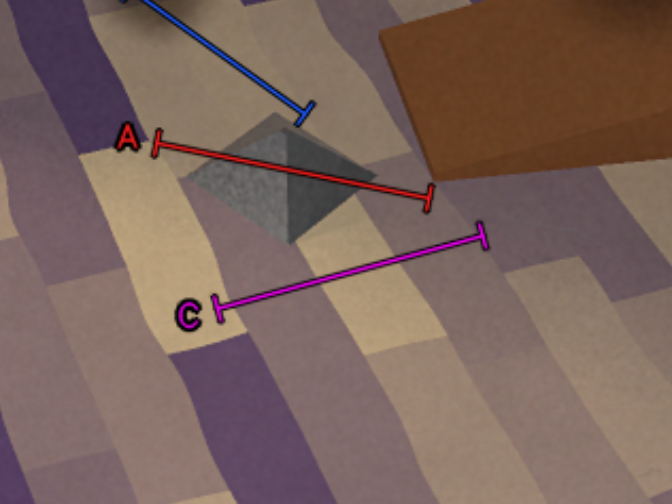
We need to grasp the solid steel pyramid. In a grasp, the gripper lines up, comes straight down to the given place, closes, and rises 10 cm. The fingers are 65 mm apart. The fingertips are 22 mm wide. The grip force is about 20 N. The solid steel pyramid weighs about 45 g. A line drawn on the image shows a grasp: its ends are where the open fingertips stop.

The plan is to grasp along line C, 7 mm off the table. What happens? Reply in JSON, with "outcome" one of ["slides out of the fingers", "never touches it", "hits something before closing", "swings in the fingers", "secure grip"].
{"outcome": "never touches it"}
